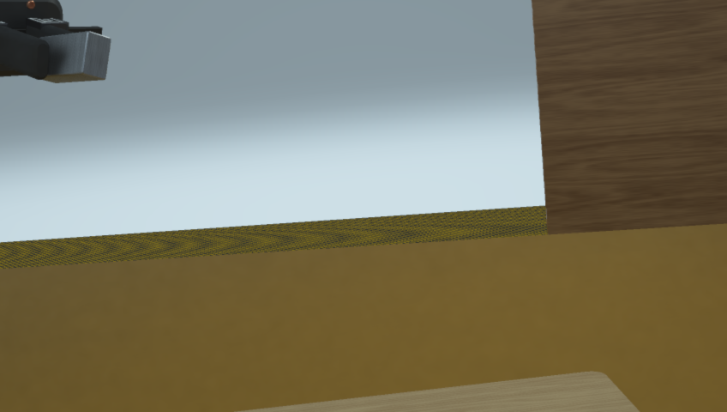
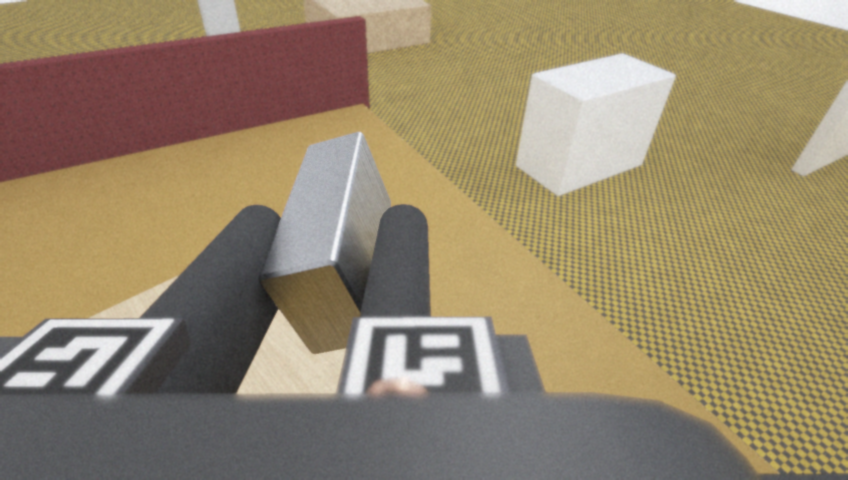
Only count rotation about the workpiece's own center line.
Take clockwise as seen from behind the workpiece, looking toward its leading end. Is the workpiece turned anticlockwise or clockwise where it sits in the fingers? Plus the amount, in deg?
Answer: 16° anticlockwise
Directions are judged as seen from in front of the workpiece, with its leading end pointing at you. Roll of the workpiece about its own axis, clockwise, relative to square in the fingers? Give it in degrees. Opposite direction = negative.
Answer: 16
